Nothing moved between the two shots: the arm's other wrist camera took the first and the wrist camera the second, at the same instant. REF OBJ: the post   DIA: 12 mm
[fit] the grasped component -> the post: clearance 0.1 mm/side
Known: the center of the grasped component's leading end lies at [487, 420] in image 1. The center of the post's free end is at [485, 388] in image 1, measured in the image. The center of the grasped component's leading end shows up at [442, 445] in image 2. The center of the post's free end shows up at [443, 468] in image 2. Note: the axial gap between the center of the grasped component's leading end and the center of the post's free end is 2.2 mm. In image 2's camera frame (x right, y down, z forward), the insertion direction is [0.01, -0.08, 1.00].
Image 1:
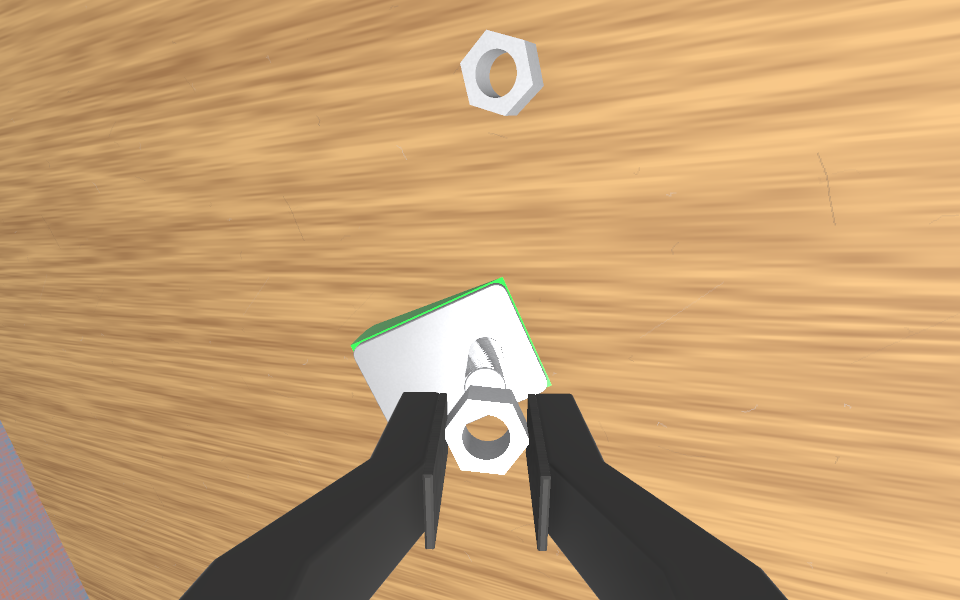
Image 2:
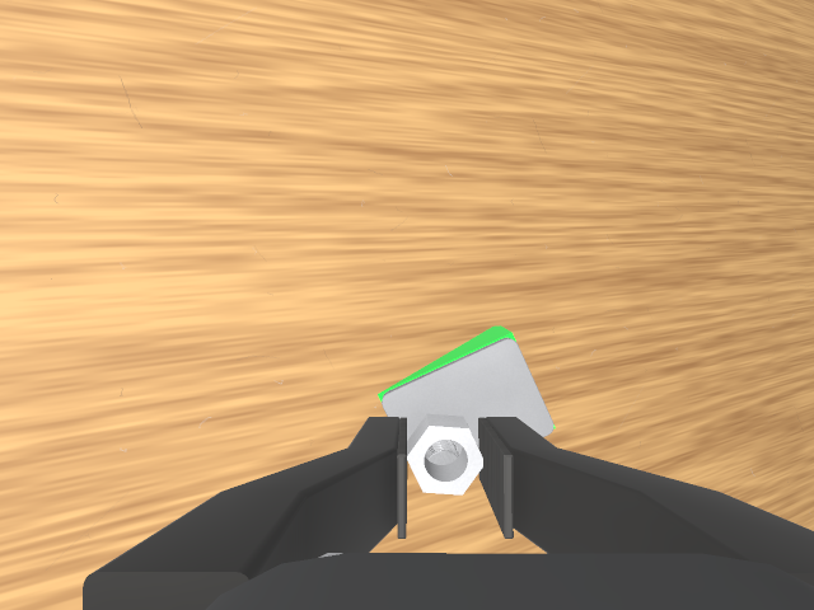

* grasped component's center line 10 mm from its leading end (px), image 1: [486, 437]
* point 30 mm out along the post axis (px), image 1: [483, 439]
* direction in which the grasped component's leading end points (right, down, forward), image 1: [0.04, -0.18, 0.98]
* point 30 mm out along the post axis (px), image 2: [453, 527]
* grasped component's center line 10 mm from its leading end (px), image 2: [445, 460]
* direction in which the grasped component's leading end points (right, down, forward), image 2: [-0.02, -0.08, 1.00]
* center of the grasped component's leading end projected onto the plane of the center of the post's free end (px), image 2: [441, 442]
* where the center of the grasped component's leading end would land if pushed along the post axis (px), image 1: [487, 416]

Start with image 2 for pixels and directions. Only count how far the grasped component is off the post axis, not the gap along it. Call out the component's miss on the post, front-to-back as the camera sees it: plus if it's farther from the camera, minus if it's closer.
-8.3 mm

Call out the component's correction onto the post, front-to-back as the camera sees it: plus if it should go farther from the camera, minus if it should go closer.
+8.3 mm

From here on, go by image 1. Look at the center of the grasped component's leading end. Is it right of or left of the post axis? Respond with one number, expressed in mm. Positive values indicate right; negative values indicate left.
0.8
